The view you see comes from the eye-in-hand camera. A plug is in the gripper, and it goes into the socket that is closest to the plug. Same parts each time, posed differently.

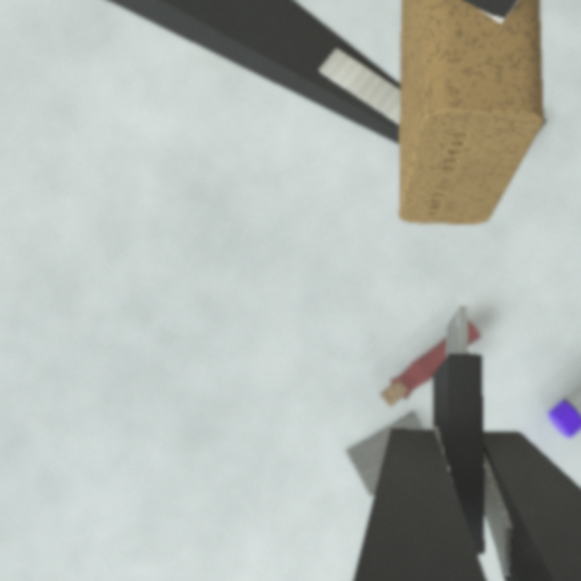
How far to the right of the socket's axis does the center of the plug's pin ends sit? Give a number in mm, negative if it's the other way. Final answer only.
0.0
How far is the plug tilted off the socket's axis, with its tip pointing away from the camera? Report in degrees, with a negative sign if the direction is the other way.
0
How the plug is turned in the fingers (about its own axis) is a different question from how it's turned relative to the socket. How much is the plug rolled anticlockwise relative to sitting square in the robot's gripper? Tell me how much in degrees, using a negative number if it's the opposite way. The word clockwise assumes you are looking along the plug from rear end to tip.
0
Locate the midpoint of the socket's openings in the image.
(455, 153)
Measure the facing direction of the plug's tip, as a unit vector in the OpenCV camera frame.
[0.02, -0.96, 0.26]

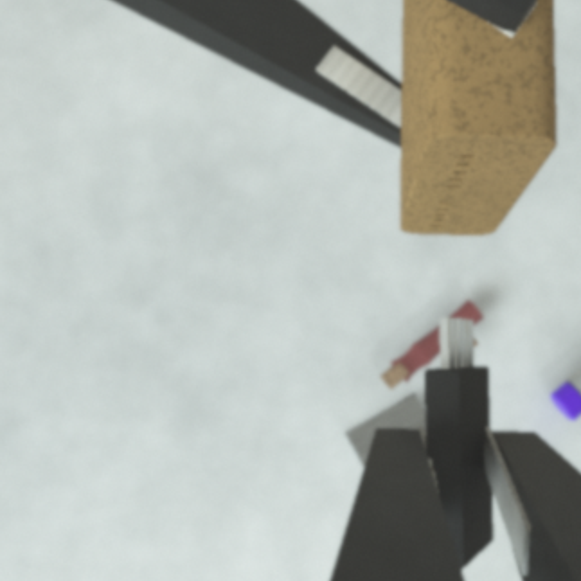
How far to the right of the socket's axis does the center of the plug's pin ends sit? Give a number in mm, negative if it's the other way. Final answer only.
-0.4
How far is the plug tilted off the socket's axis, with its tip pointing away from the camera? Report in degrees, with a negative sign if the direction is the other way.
-7
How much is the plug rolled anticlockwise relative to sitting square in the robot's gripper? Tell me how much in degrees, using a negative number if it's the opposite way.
21
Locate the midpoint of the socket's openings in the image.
(460, 172)
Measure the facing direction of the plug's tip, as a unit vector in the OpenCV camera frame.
[-0.01, -0.99, 0.11]

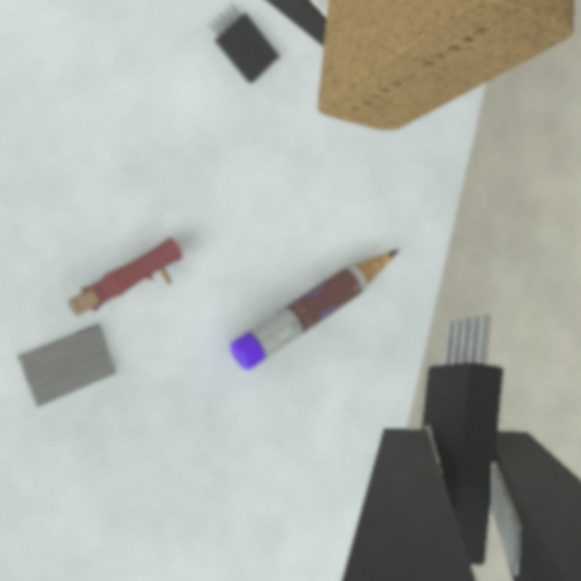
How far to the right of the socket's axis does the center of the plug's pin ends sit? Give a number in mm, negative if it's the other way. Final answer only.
4.5
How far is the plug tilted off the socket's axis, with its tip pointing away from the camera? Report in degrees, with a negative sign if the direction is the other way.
-3
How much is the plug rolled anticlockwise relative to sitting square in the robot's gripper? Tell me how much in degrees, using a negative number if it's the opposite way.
-11
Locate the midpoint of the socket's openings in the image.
(455, 48)
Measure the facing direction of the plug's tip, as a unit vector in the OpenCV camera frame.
[0.12, -0.98, 0.18]

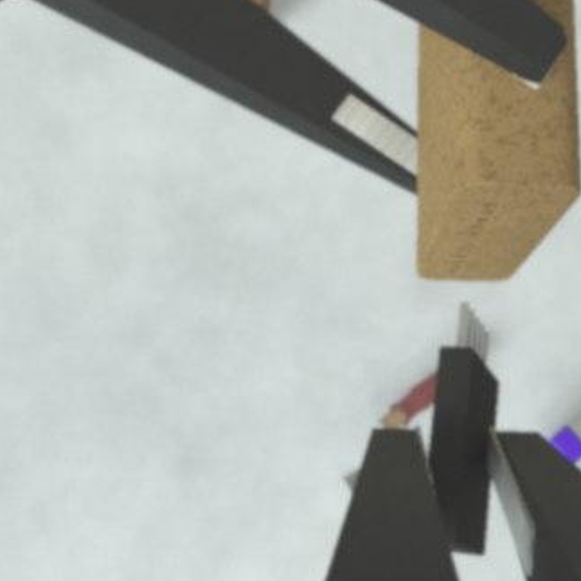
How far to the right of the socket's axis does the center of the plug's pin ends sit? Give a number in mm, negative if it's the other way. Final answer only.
-1.2
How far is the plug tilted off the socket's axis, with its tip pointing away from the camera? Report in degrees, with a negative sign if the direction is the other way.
5
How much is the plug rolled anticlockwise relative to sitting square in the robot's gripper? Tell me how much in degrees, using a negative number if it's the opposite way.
20
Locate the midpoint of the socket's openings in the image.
(483, 220)
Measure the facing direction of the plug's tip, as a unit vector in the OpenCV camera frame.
[0.13, -0.93, 0.33]

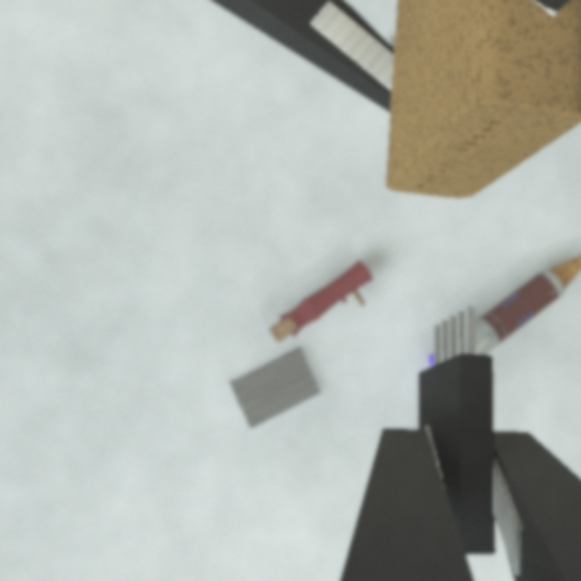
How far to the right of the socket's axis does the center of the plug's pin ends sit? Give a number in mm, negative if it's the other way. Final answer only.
-2.5
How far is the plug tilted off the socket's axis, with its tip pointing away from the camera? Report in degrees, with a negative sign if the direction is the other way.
4
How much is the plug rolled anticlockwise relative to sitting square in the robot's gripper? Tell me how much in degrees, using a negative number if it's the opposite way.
-11
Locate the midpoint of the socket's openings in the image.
(479, 137)
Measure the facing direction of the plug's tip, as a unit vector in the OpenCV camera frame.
[0.02, -0.96, 0.26]

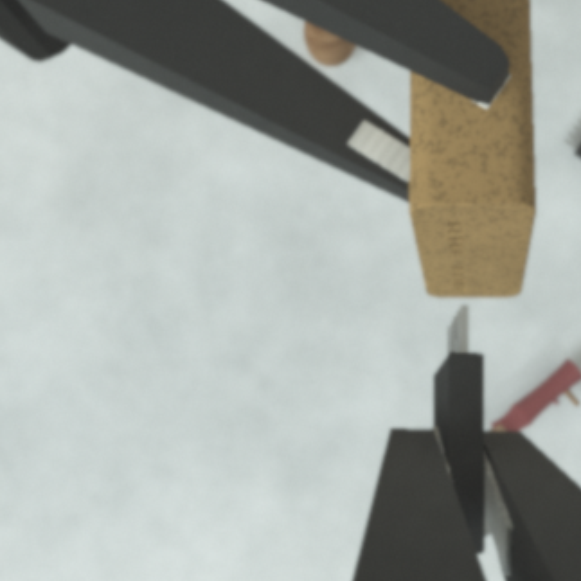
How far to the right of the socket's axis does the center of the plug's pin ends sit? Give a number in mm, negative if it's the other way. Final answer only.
0.1
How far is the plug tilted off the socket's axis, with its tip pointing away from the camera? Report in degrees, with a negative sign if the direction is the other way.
0
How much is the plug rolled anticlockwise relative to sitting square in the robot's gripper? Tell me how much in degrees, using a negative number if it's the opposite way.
0
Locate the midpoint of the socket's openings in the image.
(456, 239)
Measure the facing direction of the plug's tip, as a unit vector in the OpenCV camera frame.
[0.03, -0.96, 0.28]
